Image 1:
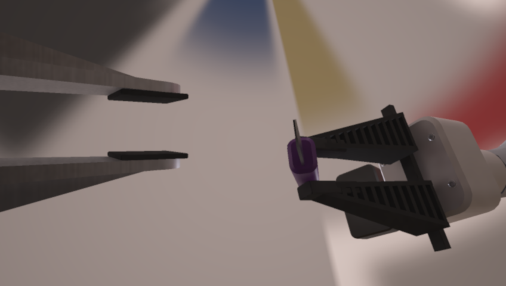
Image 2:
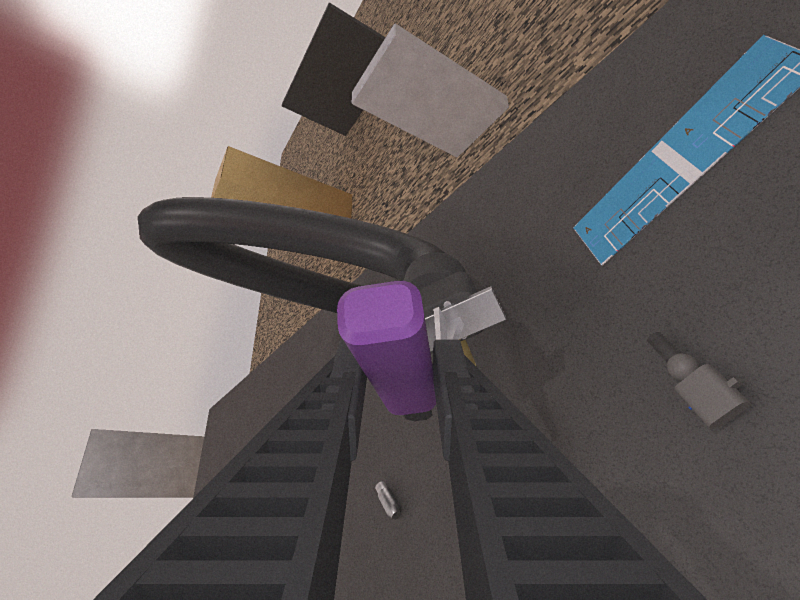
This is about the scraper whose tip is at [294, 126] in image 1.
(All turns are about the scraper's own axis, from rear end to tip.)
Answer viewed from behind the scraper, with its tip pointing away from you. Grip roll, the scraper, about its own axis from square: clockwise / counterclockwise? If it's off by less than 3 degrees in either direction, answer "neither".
counterclockwise
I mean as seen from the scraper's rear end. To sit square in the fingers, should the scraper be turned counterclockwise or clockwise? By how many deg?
clockwise, 6 degrees
